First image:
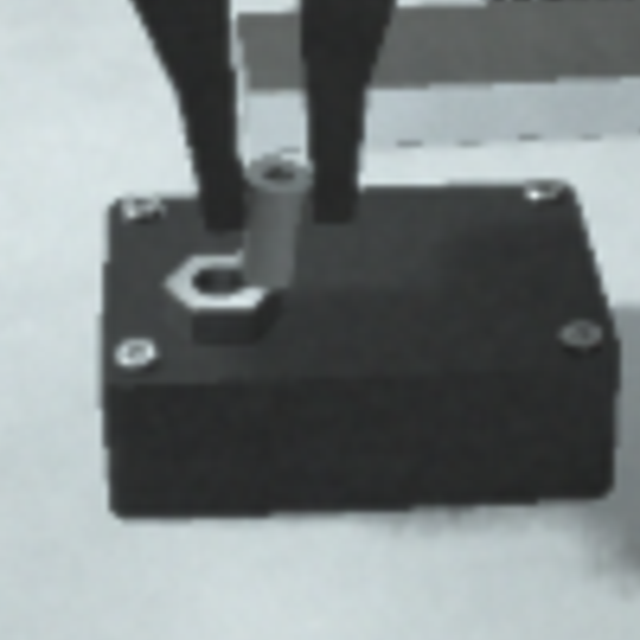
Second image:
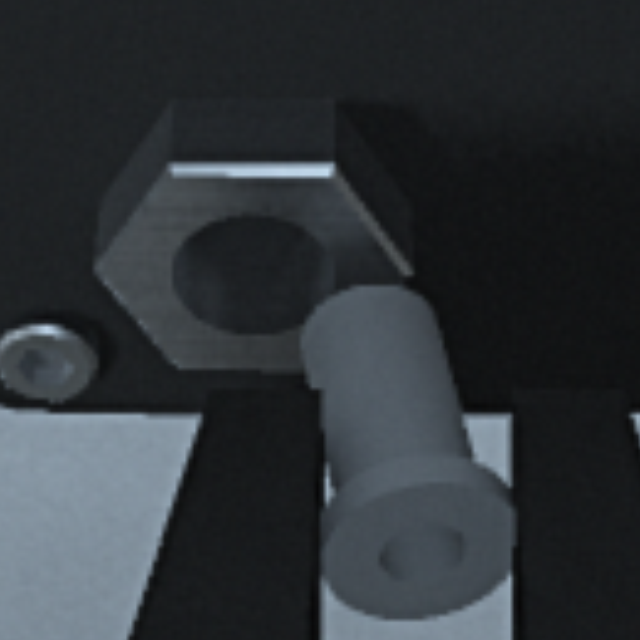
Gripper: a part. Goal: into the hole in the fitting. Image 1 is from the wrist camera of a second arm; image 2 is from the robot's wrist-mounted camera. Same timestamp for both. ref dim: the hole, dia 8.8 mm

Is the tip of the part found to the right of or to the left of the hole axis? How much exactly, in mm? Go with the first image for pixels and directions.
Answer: 6.2 mm right
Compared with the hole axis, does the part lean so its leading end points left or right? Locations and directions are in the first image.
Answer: left
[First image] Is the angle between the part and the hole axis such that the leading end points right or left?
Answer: left
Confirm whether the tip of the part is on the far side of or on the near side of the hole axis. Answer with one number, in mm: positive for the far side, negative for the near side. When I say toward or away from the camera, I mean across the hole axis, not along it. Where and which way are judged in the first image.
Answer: -2.6
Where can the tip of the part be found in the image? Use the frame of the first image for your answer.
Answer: [265, 276]
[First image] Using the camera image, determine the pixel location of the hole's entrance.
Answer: [221, 280]
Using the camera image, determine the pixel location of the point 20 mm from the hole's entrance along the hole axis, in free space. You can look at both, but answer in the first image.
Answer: [216, 157]
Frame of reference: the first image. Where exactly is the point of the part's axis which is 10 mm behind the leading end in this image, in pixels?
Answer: [273, 215]
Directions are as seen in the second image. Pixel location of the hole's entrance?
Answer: [253, 276]
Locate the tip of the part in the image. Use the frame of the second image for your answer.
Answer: [369, 335]
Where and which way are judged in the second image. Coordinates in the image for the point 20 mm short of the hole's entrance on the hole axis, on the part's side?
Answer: [245, 549]
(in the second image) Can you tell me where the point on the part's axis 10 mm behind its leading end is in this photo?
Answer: [400, 464]
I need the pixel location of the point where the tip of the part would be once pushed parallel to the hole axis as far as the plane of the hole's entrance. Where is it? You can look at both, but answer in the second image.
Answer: [368, 312]
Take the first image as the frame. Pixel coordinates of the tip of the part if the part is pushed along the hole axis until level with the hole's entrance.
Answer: [266, 288]
